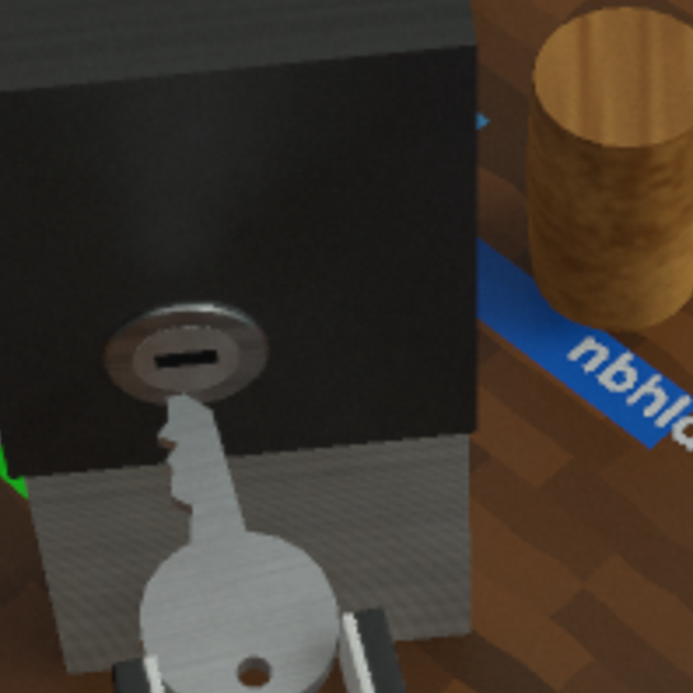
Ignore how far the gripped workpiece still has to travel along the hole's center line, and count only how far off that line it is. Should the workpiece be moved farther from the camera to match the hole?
Yes
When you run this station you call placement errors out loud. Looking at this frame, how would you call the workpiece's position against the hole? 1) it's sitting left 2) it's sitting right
1
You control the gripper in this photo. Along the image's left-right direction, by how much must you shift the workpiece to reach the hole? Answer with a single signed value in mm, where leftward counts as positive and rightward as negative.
-2 mm
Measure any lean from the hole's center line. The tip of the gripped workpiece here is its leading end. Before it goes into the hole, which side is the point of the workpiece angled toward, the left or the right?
It's angled toward the left.
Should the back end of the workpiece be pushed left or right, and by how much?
Left, 9.7°
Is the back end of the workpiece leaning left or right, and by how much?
Right, 9.7°
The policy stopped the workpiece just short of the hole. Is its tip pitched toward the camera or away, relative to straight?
Its tip is pitched toward the camera.
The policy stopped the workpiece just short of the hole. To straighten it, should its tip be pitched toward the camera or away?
Its tip should be pitched away from the camera.
